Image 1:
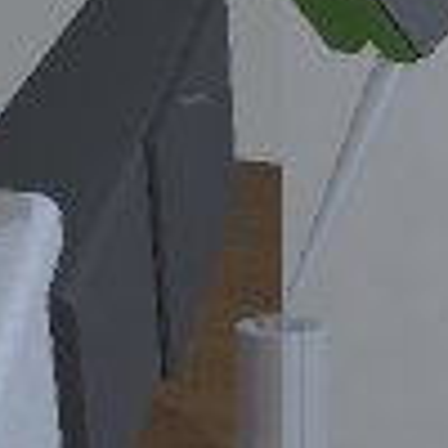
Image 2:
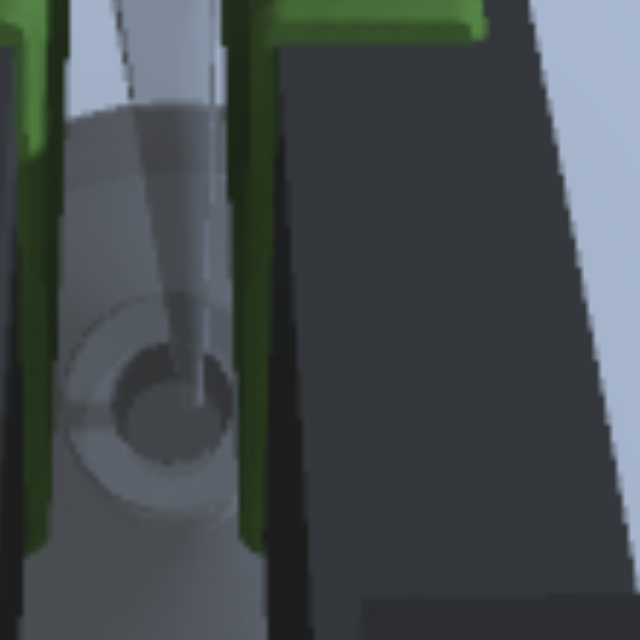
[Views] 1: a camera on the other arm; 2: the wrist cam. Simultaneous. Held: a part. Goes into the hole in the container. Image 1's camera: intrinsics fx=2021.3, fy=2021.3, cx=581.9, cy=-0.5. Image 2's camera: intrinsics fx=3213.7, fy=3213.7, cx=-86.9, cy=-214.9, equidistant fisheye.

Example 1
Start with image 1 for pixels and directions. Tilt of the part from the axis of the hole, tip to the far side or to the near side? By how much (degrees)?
19° to the near side

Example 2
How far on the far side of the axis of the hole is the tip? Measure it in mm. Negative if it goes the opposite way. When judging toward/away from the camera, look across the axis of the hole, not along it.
-1.0

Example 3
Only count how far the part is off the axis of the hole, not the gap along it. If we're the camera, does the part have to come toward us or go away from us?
away from us
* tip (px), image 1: [284, 316]
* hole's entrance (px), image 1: [279, 324]
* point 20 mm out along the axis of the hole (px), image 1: [279, 200]
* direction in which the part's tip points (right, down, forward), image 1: [-0.36, 0.89, -0.28]
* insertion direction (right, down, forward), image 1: [-0.01, 1.00, 0.09]
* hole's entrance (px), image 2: [171, 403]
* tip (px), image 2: [191, 400]
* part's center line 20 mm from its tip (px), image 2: [179, 212]
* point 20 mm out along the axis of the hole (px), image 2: [171, 388]
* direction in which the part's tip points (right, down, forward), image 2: [0.10, 0.69, 0.72]
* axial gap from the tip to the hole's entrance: 1.6 mm
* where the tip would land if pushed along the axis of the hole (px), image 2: [191, 401]
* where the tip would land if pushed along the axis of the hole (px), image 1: [284, 326]

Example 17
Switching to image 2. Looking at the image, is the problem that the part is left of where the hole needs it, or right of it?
It's right of it.

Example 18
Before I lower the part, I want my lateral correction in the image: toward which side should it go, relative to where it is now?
The left.
